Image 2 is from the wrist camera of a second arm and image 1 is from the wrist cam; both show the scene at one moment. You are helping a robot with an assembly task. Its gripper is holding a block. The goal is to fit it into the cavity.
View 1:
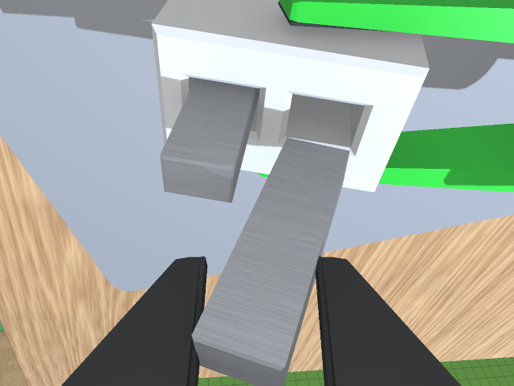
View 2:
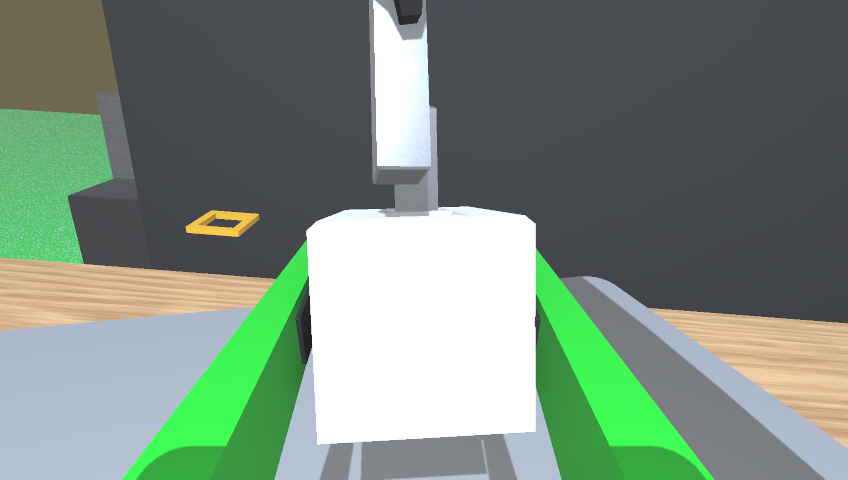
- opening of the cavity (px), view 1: [322, 125]
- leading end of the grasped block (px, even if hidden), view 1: [316, 160]
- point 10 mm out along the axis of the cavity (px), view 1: [321, 151]
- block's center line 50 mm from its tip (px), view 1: [248, 338]
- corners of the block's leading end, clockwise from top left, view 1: [289, 138], [347, 150], [341, 181], [287, 168]
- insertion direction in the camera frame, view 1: [0.14, -0.73, 0.67]
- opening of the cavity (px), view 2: [422, 213]
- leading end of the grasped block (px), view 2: [400, 177]
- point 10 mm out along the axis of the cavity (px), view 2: [421, 168]
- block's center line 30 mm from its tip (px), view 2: [396, 47]
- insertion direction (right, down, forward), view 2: [0.03, 0.99, 0.11]
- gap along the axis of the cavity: 8.2 mm
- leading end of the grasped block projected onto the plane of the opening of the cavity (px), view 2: [401, 214]
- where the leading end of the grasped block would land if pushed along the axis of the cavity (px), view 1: [317, 139]
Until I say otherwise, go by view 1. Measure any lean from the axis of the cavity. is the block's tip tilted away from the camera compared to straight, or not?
yes
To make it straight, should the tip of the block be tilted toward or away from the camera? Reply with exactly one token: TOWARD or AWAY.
TOWARD
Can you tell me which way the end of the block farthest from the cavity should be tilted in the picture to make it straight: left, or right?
Right
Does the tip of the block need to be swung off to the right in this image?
No.
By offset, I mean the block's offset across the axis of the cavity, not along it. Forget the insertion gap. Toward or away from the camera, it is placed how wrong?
Too far away from the camera
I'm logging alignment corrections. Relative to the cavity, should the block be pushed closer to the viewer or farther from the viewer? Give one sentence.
It should be pushed closer to the viewer.
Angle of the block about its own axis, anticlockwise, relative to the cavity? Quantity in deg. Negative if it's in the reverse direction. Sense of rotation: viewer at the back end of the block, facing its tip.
5
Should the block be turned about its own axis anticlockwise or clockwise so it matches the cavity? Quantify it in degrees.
clockwise, 5 deg
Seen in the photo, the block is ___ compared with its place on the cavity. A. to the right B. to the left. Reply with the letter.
B
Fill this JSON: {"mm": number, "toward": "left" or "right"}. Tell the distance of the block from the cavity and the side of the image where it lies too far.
{"mm": 1.1, "toward": "left"}
